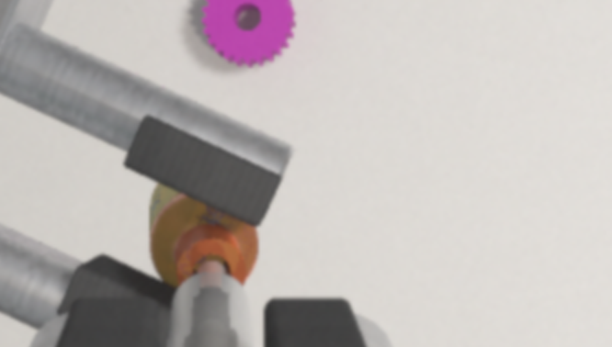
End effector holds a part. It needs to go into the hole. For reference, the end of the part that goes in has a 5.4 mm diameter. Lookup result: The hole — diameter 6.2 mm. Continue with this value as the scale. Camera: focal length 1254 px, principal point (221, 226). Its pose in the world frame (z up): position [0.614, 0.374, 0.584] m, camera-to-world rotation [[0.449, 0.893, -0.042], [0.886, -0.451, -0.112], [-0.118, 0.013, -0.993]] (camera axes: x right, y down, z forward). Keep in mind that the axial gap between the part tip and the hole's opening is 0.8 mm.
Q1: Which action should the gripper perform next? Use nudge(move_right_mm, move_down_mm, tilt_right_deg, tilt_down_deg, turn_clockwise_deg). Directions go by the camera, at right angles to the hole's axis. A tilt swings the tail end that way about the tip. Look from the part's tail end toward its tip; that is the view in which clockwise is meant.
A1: nudge(0.1, 0.0, 3, -5, 0)
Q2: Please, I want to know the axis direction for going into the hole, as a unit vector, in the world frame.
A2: [-0.18, -0.10, -0.98]
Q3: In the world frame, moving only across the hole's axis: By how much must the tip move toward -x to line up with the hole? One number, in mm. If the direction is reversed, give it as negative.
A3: 0
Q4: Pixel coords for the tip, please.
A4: (211, 274)
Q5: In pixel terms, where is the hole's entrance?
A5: (211, 273)
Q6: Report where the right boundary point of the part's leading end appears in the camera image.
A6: (225, 274)
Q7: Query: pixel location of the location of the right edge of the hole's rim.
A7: (231, 273)
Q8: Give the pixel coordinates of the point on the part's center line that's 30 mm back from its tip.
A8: (211, 331)
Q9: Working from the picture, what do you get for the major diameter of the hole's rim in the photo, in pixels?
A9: 39 px
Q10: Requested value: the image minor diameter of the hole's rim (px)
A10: 38 px
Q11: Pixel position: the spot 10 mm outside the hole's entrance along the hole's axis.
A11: (214, 284)
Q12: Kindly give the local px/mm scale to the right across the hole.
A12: 6.3
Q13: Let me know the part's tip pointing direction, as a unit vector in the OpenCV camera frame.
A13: [-0.01, -0.22, 0.98]
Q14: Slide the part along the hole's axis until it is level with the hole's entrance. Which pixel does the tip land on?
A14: (211, 273)
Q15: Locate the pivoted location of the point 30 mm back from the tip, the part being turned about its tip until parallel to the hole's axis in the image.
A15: (221, 311)
